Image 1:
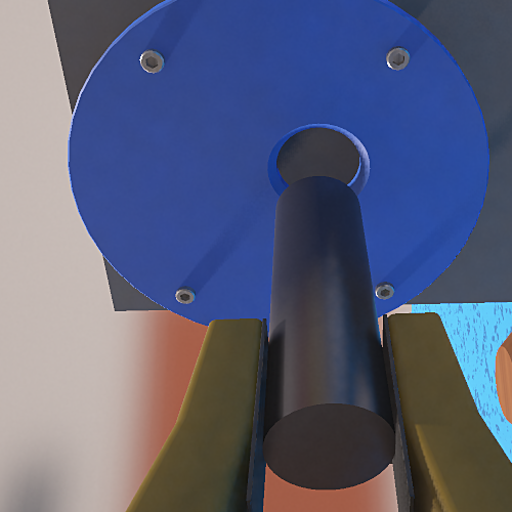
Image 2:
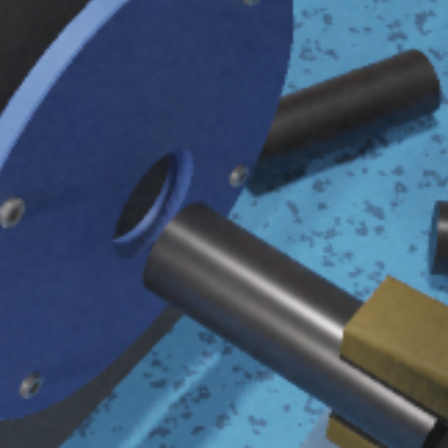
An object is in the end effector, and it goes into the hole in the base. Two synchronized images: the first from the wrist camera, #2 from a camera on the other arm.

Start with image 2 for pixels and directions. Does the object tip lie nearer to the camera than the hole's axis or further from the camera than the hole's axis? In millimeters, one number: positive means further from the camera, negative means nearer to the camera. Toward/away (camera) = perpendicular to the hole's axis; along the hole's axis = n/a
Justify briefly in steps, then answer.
Image 2: tip at (174, 246), hole at (154, 204)
Image 1: tip at (318, 212), hole at (318, 169)
Let g be the gap along the axis, d the offset away from image 2's camera, and s the offset downward in image 2
s ≈ 4.4 mm
In image 2 it looks 7.0 mm out along the axis: 0.92 g + 0.38 d = 7.0
In image 1 it looks -0.5 mm across the axis (right is positive): 0.87 d + 0.5 s = -0.5
Solving: g = 8.9 mm, d = -3.1 mm
Final answer: -3.1
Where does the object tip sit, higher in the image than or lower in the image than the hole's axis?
lower
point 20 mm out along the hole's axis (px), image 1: (320, 221)
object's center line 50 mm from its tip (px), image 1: (327, 408)
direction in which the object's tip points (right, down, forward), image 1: [-0.04, -0.48, 0.88]
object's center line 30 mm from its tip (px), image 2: (314, 334)
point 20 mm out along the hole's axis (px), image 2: (243, 259)
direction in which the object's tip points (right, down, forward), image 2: [-0.81, -0.49, 0.31]
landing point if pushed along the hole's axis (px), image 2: (135, 221)
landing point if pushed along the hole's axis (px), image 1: (317, 189)
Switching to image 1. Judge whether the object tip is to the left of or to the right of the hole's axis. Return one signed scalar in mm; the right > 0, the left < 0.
-0.5
